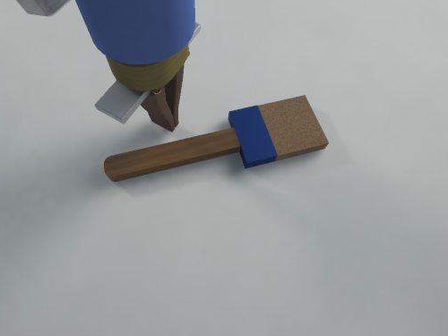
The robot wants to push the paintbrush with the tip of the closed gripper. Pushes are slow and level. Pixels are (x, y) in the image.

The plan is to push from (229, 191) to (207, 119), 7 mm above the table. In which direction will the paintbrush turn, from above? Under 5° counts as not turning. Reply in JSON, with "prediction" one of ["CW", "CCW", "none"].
{"prediction": "CW"}

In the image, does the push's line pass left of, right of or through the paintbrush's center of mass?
Left of it
